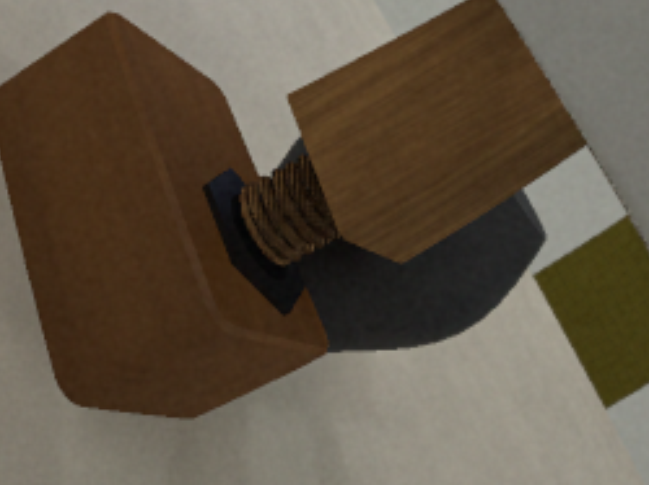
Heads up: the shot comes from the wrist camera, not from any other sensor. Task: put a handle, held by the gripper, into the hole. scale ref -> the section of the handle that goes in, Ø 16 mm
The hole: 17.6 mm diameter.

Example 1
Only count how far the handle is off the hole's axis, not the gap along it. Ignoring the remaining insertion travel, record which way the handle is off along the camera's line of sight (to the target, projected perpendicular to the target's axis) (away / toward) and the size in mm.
Toward, 4.2 mm

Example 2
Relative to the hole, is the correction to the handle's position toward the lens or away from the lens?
Away from the lens

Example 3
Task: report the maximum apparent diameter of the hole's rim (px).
98

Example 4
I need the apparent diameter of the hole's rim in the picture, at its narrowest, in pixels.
31

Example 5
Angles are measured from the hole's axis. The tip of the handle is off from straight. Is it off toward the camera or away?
away

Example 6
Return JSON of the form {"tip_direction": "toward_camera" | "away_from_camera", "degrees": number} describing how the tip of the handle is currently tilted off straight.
{"tip_direction": "away_from_camera", "degrees": 3}

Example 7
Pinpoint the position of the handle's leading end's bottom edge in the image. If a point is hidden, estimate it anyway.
[284, 263]

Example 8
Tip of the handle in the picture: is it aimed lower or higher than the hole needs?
higher

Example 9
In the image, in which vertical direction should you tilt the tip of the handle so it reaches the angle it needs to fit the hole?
Down

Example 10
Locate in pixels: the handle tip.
[264, 226]

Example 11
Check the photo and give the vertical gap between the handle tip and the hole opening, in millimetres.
3.1

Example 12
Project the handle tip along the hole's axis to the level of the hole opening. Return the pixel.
[249, 235]

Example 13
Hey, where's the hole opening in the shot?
[259, 237]

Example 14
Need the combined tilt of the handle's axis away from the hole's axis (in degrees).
4

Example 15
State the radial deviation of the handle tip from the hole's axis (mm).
4.4
